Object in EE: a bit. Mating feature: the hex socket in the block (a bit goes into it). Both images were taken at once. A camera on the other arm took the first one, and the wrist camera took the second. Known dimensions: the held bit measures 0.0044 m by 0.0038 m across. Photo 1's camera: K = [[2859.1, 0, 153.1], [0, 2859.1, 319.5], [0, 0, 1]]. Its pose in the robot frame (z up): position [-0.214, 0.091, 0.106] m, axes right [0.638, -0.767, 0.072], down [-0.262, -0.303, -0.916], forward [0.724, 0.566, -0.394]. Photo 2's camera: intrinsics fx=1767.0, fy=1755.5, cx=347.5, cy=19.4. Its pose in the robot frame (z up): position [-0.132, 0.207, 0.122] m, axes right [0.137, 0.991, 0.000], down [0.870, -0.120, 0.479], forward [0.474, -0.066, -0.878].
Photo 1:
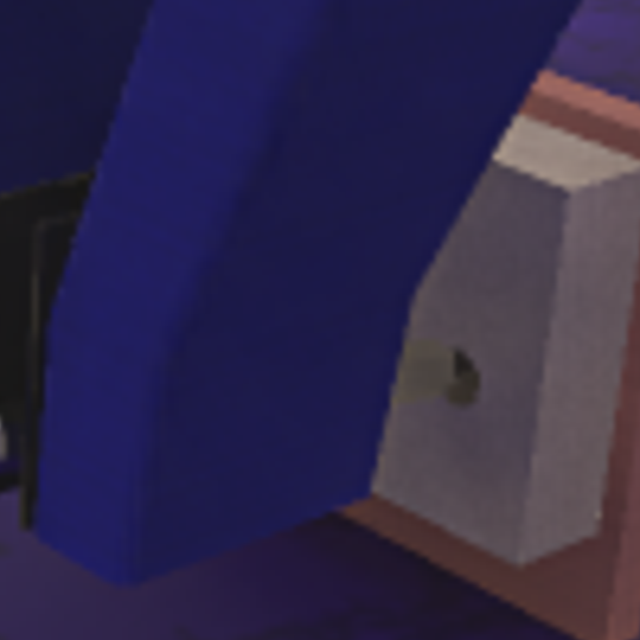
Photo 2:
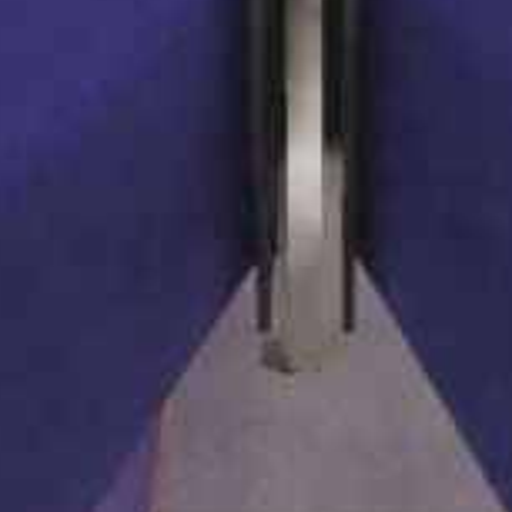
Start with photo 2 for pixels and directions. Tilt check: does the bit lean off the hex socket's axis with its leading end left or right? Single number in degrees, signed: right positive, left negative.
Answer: 0
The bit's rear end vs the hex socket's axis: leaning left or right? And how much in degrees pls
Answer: 0°
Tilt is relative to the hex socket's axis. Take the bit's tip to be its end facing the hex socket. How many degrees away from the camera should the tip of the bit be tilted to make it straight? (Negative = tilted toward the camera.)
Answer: -7°
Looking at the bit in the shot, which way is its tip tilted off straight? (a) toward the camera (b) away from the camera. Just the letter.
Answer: b
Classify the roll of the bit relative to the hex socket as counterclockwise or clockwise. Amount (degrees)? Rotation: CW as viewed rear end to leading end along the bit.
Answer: Counterclockwise, 20°
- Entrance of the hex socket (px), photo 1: (457, 378)
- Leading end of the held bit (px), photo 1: (438, 367)
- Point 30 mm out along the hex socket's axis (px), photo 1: (154, 483)
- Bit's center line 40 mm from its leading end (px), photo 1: (21, 434)
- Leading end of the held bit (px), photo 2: (309, 353)
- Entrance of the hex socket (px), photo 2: (287, 354)
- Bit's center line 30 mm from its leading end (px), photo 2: (309, 19)
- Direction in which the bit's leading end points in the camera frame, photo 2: [-0.01, 0.81, 0.59]
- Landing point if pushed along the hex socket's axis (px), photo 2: (309, 357)
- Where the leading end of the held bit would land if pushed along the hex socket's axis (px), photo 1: (441, 366)
